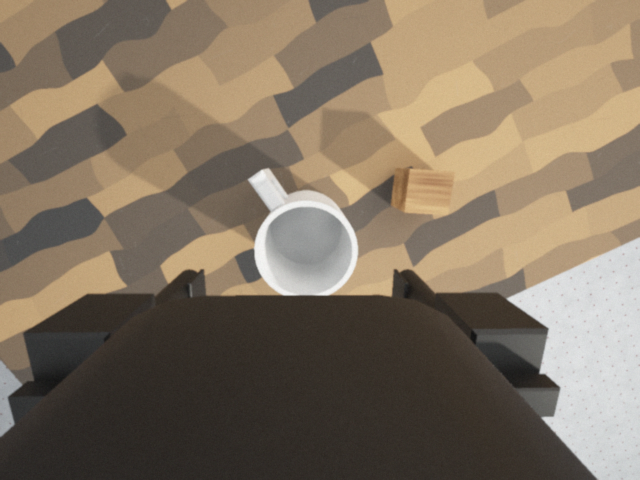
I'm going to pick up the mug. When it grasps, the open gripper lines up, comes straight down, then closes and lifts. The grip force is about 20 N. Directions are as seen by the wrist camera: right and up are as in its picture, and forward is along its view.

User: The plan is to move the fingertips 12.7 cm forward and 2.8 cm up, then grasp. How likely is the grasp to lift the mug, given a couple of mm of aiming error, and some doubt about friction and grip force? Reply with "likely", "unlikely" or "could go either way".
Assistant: could go either way

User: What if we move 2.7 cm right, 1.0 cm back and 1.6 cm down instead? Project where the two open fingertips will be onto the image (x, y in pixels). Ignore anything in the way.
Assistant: [267, 337] and [466, 335]

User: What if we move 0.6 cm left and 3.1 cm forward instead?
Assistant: [216, 281] and [367, 281]

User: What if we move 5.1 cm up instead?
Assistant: [206, 170] and [391, 173]

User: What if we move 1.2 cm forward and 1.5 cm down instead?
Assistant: [215, 320] and [386, 319]
